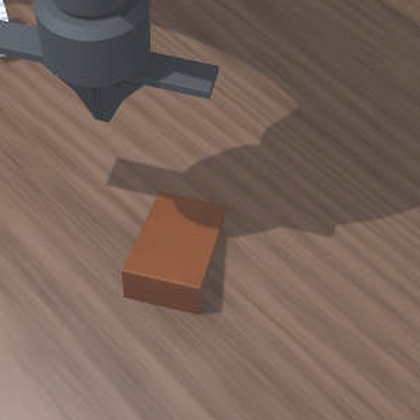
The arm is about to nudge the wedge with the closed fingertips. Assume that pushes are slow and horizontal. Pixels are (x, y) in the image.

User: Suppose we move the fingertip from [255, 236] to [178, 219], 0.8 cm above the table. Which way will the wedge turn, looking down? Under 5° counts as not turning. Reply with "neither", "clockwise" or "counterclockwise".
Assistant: counterclockwise
